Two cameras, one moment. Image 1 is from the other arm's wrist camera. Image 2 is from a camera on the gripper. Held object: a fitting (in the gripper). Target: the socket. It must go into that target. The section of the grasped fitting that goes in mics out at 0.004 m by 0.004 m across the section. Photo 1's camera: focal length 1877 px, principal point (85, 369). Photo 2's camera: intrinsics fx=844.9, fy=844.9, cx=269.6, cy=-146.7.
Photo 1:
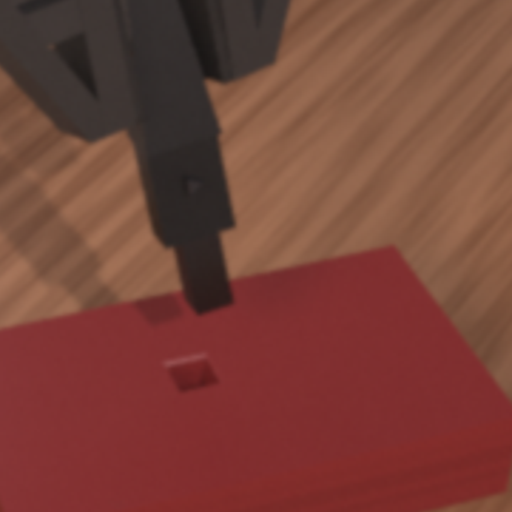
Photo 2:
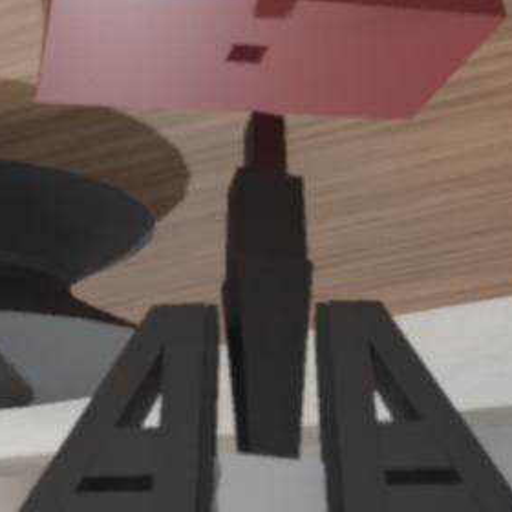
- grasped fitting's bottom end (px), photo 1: (209, 303)
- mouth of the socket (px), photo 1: (193, 372)
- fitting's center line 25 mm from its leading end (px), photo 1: (160, 68)
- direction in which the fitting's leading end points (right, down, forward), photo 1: [0.22, 0.86, 0.46]
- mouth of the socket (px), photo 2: (247, 54)
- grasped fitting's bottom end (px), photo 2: (264, 123)
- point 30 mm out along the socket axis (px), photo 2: (264, 331)
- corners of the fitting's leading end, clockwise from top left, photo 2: (252, 109), (285, 115), (275, 137), (243, 131)
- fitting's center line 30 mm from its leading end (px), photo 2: (268, 407)
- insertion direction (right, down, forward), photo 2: [-0.07, -0.76, 0.65]
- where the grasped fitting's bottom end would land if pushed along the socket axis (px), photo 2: (259, 54)
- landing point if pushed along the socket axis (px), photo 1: (206, 369)
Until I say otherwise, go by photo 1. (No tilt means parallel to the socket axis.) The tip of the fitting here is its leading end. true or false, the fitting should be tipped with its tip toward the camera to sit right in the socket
false
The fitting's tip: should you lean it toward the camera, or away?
away
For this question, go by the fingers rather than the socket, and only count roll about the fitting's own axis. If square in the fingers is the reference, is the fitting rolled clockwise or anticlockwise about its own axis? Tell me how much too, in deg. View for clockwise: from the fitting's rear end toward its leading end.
clockwise, 16 degrees
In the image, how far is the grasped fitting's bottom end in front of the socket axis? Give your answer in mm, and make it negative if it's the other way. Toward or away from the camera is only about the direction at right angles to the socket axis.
-0.6
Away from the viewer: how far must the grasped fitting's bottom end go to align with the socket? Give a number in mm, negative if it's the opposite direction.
-0.6
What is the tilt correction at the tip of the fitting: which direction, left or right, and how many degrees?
Left, 13°
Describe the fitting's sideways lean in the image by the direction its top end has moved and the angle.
Left, 13°
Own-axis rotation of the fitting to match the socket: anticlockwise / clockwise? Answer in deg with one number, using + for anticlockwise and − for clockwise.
1
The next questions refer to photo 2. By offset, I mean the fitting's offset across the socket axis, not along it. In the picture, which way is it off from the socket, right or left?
right
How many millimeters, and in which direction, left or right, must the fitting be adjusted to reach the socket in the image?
1.4 mm, left
